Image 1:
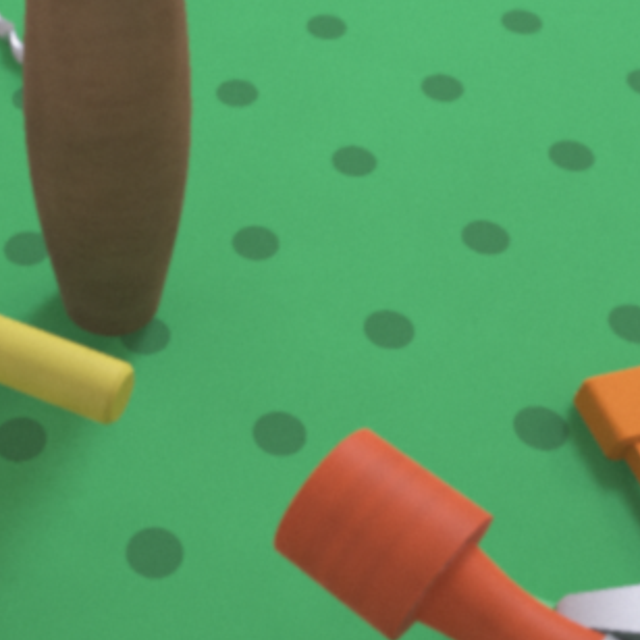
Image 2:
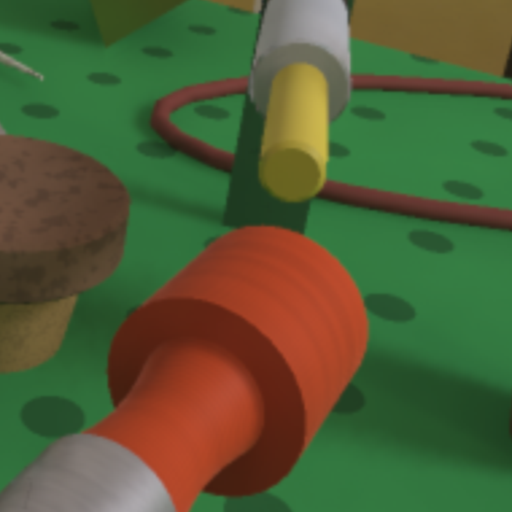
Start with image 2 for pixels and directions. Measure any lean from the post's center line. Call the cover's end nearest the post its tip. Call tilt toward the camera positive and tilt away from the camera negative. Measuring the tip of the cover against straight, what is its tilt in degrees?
-3°
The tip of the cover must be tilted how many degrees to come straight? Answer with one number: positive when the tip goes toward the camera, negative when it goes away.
+3°
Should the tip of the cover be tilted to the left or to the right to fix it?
The tip should be tilted to the left.
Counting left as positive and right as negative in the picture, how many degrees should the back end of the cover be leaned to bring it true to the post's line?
-18°
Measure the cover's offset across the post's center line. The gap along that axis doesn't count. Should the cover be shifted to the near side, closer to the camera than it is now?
Yes
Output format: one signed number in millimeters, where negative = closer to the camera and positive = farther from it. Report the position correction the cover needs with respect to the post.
-3.8
